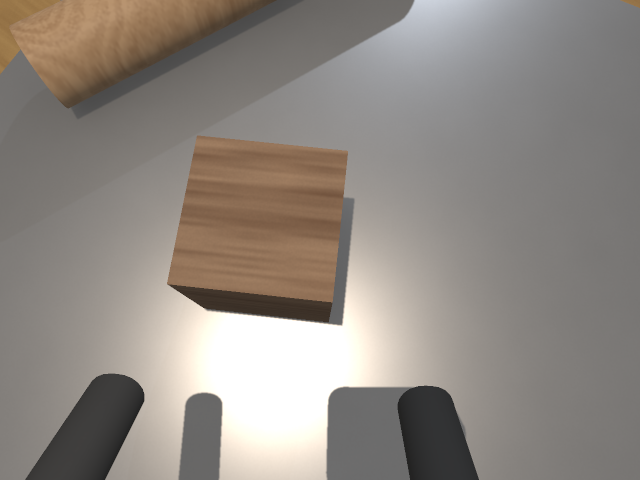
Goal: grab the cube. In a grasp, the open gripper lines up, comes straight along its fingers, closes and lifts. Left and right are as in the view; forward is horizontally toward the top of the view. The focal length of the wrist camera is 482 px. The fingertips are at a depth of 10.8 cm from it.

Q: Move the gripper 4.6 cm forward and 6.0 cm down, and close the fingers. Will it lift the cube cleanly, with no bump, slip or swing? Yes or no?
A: No
